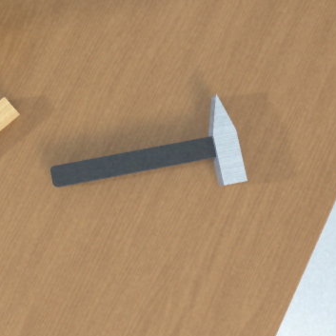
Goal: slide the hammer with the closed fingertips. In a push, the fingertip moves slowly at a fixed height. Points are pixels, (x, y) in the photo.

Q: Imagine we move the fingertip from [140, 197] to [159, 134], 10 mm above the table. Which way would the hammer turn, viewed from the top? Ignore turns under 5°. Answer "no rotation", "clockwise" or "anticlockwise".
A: clockwise
